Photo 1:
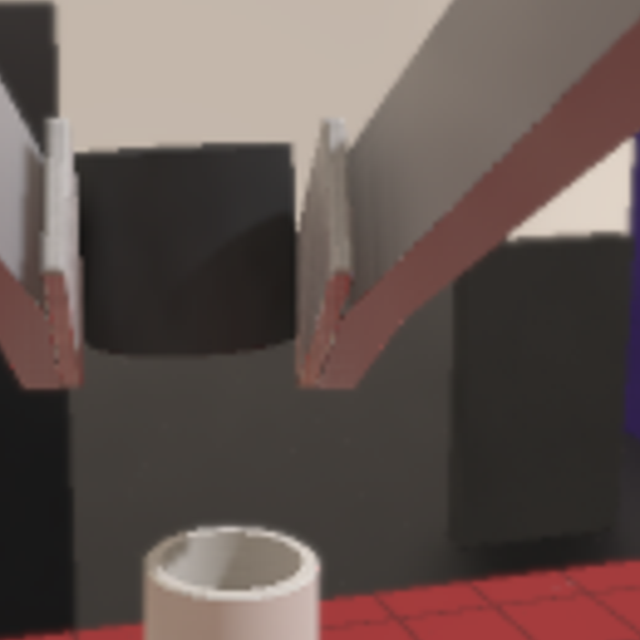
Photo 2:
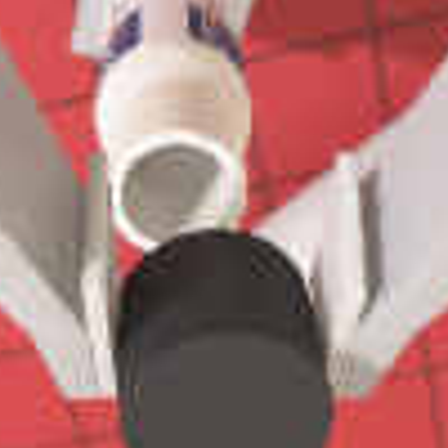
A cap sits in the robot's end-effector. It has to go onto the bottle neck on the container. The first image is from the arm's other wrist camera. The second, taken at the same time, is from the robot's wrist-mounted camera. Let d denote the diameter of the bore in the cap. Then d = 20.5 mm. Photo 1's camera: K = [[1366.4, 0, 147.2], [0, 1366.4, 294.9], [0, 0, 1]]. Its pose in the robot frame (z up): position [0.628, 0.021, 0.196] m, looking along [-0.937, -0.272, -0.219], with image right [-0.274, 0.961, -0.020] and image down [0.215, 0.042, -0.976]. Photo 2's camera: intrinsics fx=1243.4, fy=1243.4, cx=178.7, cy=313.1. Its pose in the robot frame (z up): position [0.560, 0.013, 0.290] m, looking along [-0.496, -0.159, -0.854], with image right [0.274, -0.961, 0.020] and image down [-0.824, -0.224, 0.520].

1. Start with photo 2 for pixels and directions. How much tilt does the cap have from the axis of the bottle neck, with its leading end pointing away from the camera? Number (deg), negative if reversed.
-5
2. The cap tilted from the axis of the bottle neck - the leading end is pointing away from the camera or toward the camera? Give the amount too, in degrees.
toward, 5°
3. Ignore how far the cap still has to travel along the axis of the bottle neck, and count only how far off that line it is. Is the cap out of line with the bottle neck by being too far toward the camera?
No
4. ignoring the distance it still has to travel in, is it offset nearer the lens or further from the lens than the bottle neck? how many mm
further from the lens, 3.5 mm
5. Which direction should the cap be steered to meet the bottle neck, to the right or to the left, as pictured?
It should be steered to the left.
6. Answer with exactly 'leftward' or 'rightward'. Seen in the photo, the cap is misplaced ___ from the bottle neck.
rightward
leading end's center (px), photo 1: (191, 337)
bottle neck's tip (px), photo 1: (230, 559)
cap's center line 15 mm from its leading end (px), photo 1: (185, 202)
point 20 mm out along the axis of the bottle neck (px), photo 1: (229, 388)
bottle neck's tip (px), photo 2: (177, 196)
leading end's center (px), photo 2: (213, 309)
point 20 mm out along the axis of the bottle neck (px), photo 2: (180, 266)
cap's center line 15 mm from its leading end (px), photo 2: (222, 386)
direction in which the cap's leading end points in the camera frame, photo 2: [-0.05, -0.59, 0.81]
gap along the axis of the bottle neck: 25.0 mm
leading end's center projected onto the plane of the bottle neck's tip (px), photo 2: (205, 217)
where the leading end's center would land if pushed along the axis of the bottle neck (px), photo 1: (194, 548)
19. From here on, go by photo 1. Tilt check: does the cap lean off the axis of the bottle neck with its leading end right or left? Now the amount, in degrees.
right, 2°
